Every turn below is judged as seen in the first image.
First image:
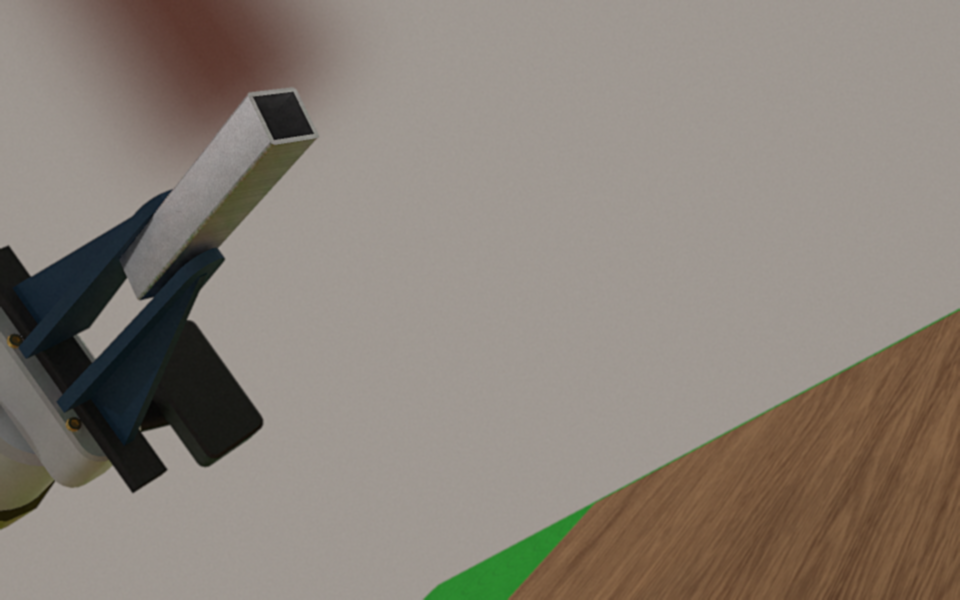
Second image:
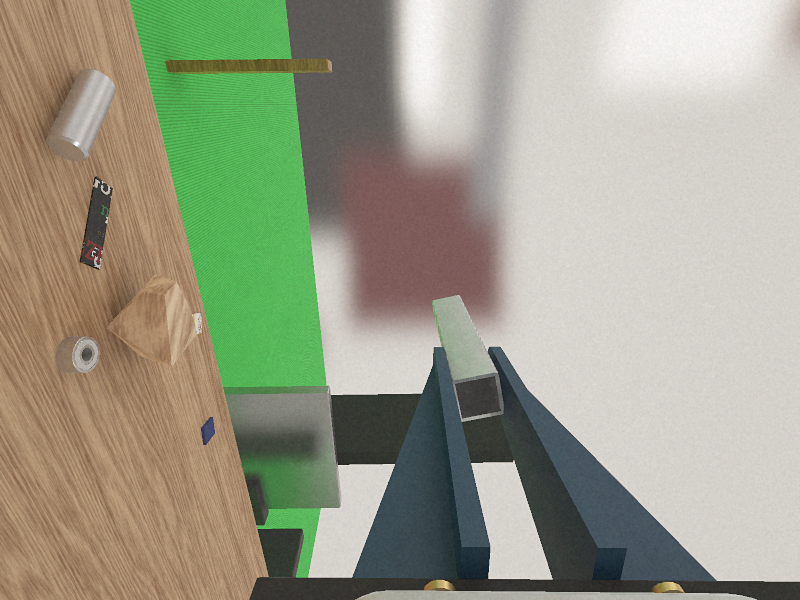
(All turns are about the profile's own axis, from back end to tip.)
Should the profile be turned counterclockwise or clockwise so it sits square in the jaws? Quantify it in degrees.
12 degrees counterclockwise
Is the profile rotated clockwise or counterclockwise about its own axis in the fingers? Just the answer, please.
clockwise
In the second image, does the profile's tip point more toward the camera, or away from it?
away
